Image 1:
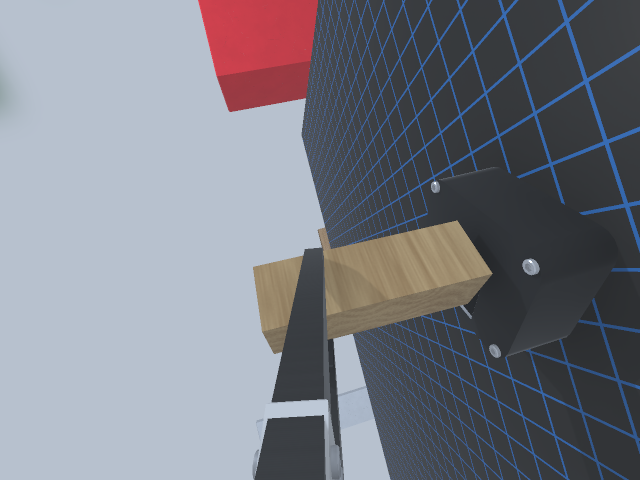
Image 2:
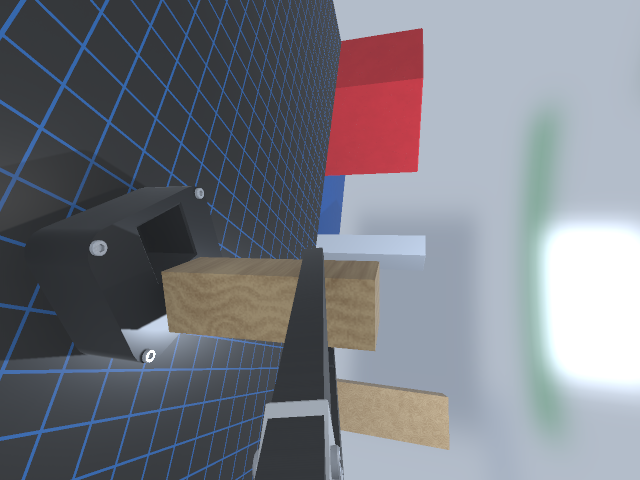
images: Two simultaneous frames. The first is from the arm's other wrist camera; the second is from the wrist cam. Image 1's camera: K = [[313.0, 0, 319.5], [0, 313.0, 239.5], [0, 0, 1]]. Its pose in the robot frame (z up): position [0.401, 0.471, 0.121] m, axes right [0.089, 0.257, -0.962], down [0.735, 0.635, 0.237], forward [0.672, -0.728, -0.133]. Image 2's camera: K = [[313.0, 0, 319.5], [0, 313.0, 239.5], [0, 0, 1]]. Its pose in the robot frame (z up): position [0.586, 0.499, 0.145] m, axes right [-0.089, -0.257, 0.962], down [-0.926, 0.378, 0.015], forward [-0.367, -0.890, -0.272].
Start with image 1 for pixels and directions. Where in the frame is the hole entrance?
[458, 278]
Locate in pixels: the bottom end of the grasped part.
[462, 263]
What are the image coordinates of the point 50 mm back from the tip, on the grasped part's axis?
[358, 288]
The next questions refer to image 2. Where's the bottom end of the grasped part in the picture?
[185, 291]
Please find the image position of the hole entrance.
[170, 242]
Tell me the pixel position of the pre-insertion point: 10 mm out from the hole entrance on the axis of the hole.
[187, 242]
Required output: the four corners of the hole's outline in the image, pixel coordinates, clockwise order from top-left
[138, 227], [180, 204], [195, 253], [159, 283]
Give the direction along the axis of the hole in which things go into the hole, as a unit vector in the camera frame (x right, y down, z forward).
[-0.96, -0.02, 0.27]
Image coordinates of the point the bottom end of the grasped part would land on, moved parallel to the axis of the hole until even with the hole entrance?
[172, 290]
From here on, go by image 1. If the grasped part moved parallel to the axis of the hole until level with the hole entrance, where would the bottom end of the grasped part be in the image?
[478, 258]
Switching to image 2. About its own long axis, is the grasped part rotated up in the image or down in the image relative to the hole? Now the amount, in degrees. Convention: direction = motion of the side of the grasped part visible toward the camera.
up, 16°
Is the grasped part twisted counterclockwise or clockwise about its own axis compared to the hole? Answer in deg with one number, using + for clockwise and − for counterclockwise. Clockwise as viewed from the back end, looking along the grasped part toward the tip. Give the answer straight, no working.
+16
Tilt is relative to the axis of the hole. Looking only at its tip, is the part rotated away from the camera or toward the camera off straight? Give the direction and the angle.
Toward the camera, 2°
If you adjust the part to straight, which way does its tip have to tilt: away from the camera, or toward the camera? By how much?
Away from the camera, 2 degrees
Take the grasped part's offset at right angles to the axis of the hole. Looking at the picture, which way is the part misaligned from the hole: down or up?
Down
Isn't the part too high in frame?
No
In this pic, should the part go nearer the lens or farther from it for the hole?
Nearer
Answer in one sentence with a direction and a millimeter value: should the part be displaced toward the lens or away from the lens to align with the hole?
It should be displaced 4.3 mm toward the lens.
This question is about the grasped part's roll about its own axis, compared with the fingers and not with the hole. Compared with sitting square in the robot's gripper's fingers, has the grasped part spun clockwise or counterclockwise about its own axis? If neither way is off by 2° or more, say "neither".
clockwise
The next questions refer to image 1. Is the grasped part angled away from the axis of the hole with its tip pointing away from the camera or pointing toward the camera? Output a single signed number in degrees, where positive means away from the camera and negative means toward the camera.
-1
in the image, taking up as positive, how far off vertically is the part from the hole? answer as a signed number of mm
+6.8 mm
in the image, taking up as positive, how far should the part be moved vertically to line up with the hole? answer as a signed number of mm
-6.8 mm
